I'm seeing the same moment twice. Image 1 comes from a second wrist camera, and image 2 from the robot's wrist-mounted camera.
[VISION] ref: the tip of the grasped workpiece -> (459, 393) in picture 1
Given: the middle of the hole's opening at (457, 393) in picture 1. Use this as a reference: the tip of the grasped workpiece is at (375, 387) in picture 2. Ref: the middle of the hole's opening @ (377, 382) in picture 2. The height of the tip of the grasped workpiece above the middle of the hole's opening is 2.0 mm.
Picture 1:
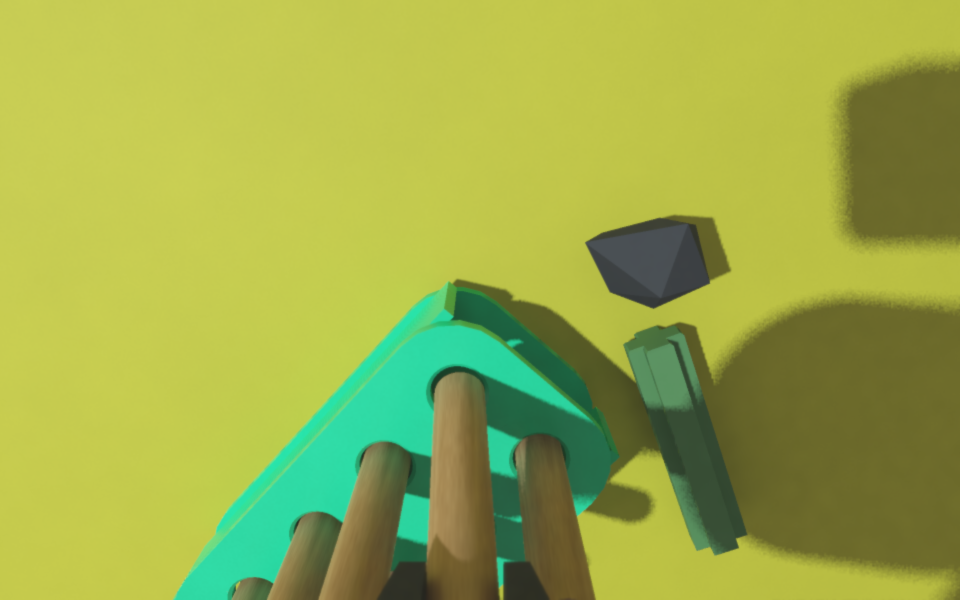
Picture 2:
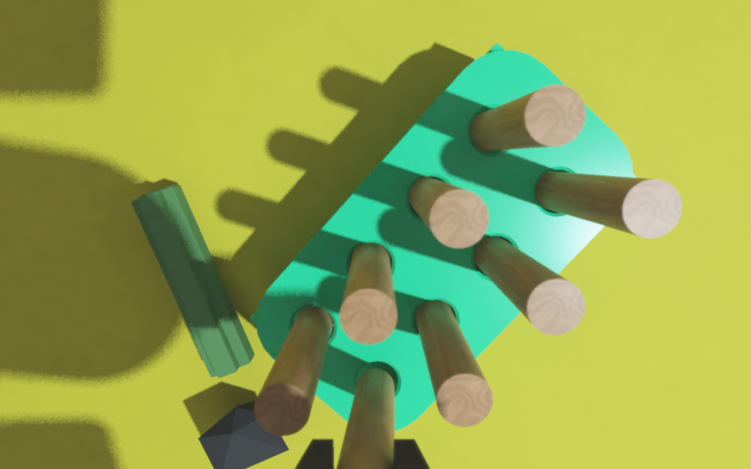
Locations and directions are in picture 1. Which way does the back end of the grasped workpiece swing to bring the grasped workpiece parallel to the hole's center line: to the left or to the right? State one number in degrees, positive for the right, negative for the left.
-3
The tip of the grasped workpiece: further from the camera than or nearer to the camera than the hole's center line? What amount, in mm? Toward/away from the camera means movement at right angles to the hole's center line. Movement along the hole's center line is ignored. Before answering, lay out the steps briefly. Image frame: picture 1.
Picture 1: tip at (459, 393), hole at (457, 393)
Picture 2: tip at (375, 387), hole at (377, 382)
Let g be the gap along the axis, d the offset away from picture 1's camera, and s the offset to the right in picture 1
s ≈ 0.5 mm
In picture 1 it looks 0.1 mm out along the axis: 0.43 g + 0.9 d = 0.1
In picture 2 it looks 1.5 mm out along the axis: 0.41 g - 0.91 d - 0.07 s = 1.5
Solving: g = 1.9 mm, d = -0.8 mm
Final answer: nearer, 0.8 mm
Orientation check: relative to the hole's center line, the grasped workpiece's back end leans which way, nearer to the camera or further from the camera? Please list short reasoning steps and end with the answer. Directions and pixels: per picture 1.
If it were straight, the grasped workpiece would be seen about 25° from end-on
It's seen about 33° from end-on
Its back end leans 33 - 25 = 8° further from the camera, so its tip points nearer to the camera
Final answer: further
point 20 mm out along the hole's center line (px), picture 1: (454, 433)
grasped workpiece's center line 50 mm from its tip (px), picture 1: (461, 557)
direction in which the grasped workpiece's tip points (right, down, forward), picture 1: [-0.03, -0.43, 0.90]
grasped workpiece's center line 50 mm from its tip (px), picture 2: (367, 454)
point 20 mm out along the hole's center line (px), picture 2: (377, 412)
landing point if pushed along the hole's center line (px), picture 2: (375, 384)
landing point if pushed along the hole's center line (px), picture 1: (459, 390)
